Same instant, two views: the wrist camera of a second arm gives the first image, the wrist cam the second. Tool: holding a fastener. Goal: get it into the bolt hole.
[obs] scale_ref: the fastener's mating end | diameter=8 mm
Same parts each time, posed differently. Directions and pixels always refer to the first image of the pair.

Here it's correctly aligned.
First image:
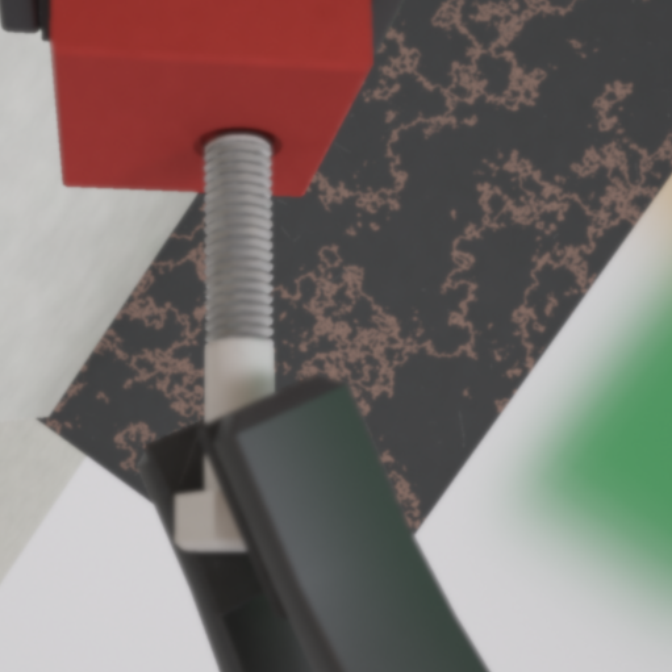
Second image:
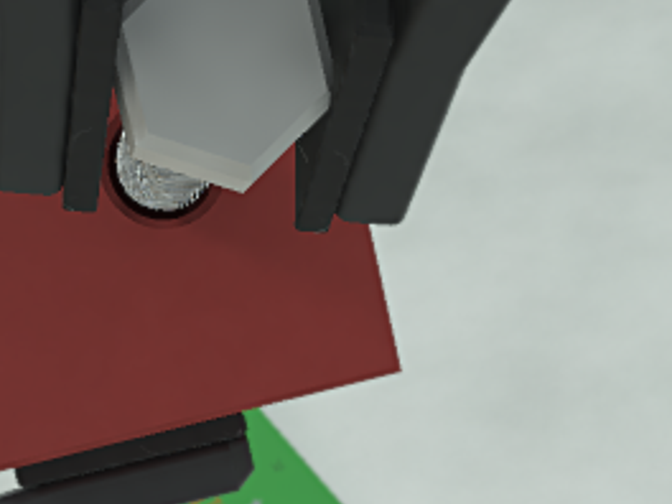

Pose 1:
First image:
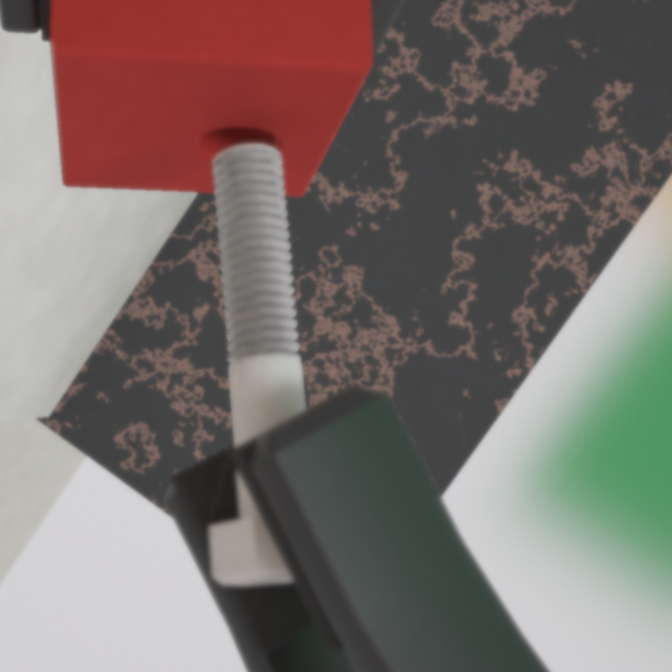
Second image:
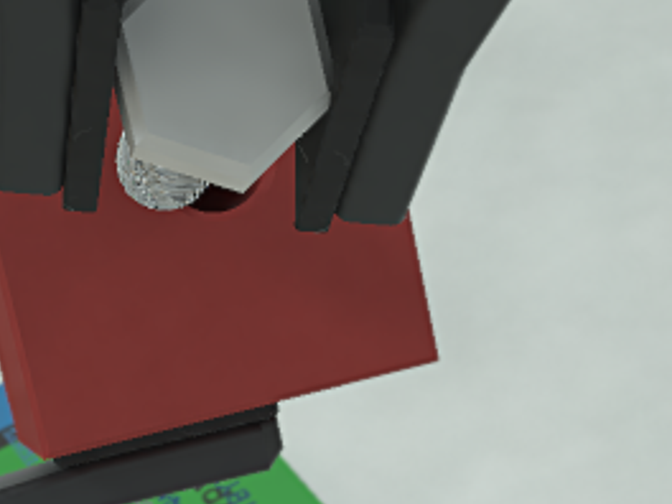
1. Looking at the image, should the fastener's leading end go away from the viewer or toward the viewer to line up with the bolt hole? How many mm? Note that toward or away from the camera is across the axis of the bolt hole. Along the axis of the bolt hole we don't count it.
away, 4.8 mm
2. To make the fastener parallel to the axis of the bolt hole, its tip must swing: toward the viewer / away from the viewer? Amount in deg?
toward, 3 deg
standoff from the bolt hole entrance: 3.6 mm

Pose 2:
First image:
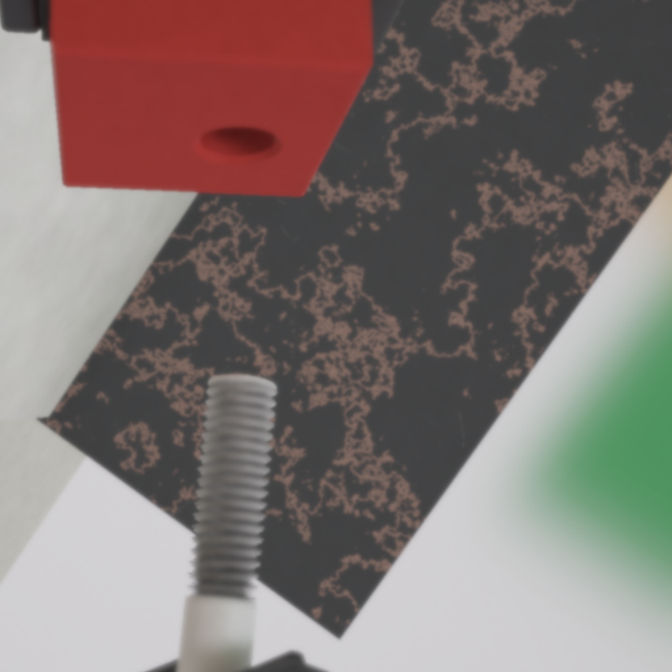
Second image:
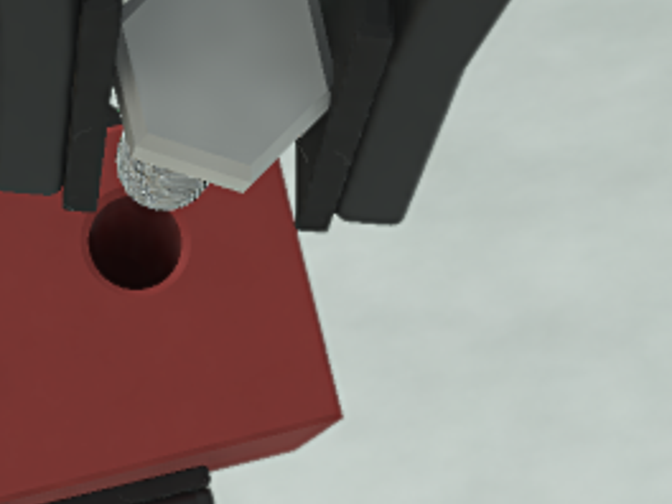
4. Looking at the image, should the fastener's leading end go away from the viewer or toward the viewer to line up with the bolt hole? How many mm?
toward, 0.1 mm
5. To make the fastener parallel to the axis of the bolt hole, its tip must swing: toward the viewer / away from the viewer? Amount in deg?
toward, 3 deg
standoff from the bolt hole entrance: 28.5 mm

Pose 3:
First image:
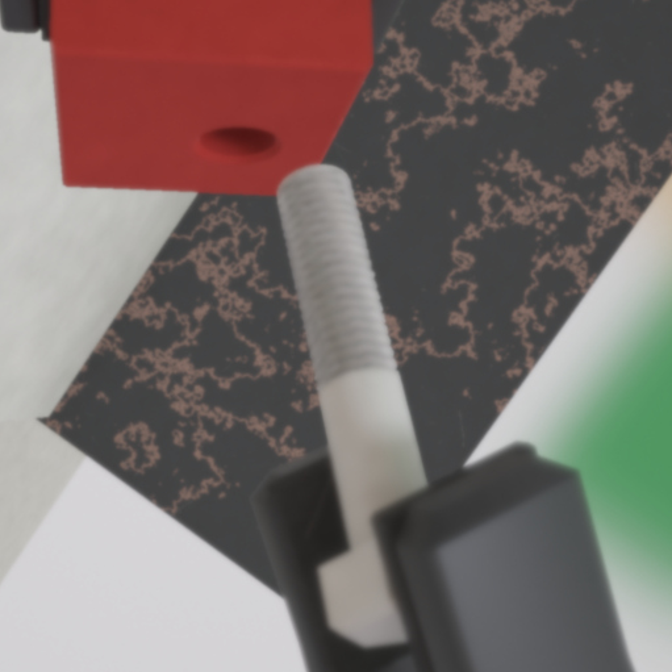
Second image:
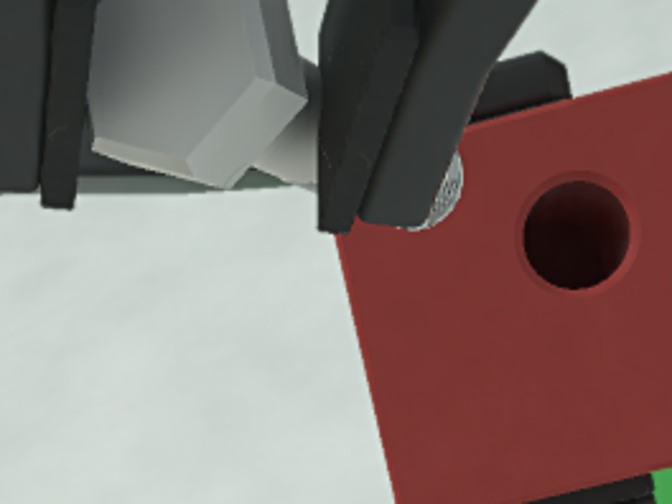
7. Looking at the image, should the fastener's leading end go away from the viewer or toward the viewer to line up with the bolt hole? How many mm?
away, 11.0 mm
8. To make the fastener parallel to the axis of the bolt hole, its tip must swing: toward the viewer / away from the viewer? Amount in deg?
toward, 16 deg
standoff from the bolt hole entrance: 9.8 mm

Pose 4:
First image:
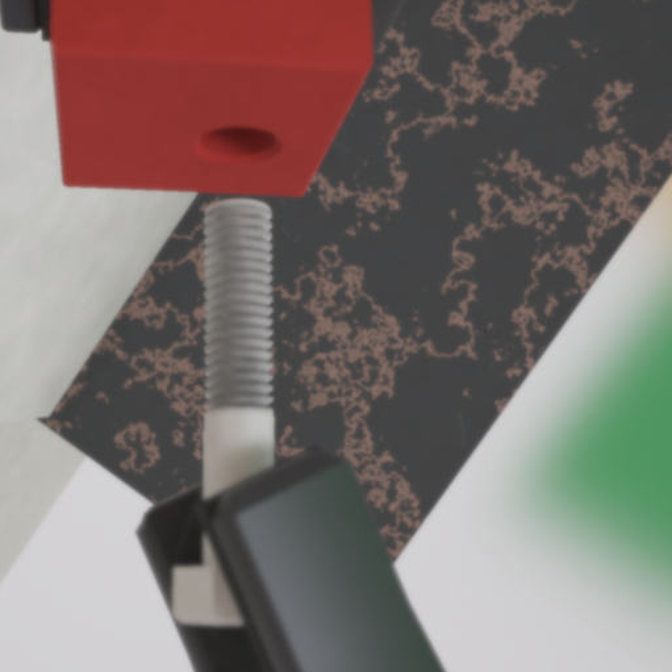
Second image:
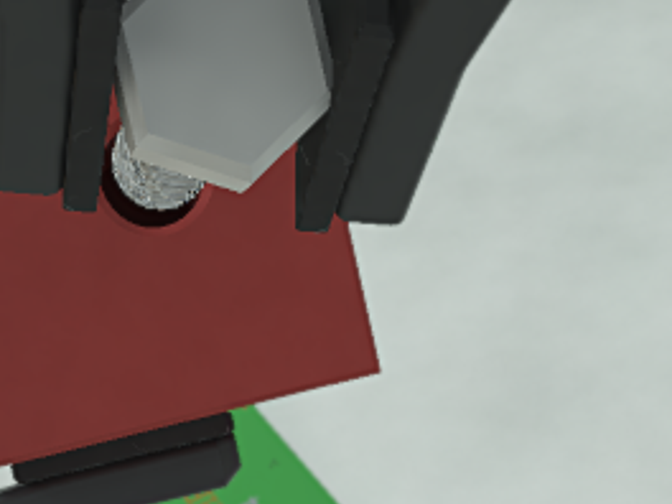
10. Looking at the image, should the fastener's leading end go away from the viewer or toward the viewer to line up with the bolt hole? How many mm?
0.0 mm
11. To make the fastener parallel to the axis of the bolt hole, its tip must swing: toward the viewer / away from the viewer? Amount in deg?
0 deg
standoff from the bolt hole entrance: 7.9 mm

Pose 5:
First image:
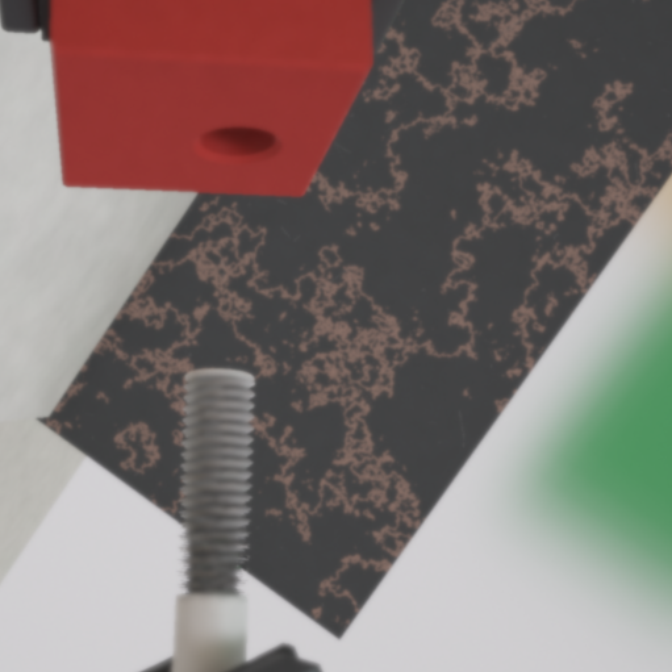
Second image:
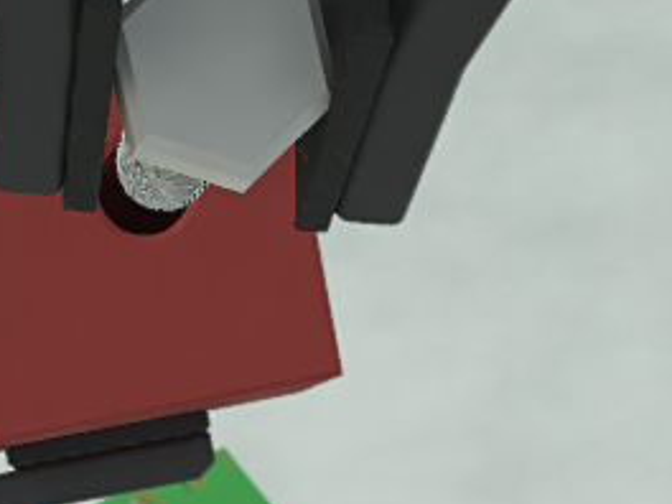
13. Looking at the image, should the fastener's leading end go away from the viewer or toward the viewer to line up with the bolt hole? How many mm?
away, 1.2 mm
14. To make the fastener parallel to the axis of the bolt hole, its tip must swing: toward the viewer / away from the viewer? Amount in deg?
toward, 1 deg
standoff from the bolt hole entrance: 27.9 mm
